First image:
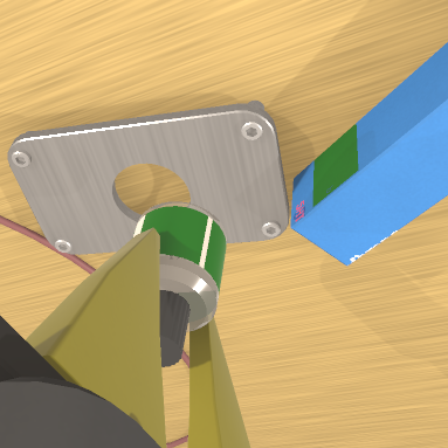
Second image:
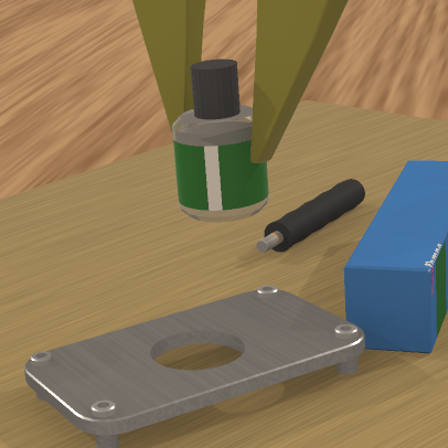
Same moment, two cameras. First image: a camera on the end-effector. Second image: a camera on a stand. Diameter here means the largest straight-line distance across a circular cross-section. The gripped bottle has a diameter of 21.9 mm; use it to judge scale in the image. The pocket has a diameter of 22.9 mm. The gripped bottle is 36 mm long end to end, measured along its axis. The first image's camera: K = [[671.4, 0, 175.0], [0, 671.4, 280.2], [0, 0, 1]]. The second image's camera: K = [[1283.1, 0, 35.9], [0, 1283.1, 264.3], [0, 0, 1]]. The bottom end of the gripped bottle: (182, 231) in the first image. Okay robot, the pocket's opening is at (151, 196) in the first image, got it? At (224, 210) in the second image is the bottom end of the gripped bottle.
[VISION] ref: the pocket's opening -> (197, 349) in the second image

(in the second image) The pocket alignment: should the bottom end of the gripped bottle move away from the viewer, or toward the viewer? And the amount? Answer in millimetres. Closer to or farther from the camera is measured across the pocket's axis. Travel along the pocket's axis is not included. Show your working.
The second image: leading end at (224, 210), pocket at (197, 349)
The first image: leading end at (182, 231), pocket at (151, 196)
Let g be the gap along the axis, d the offset away from the second image's camera, and s the offset to the right in the second image
s ≈ 9.1 mm
In the second image it looks 33.6 mm out along the axis: 0.91 g + 0.41 d - 0.01 s = 33.6
In the first image it looks 6.0 mm out along the axis: 0.65 g - 0.76 d + 0.02 s = 6.0
Solving: g = 29.2 mm, d = 17.3 mm
So: Toward, 17.3 mm
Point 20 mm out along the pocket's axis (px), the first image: (137, 243)
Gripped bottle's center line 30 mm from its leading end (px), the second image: (215, 90)
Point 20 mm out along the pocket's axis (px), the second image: (191, 272)
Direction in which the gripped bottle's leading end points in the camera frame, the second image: [0.12, 0.93, 0.34]
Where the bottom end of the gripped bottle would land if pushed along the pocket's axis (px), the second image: (232, 318)
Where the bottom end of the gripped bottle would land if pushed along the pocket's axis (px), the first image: (198, 159)
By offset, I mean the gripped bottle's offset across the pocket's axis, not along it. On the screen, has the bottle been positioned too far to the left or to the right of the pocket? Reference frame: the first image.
It has been positioned too far to the right.
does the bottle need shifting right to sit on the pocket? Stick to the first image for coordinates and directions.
no
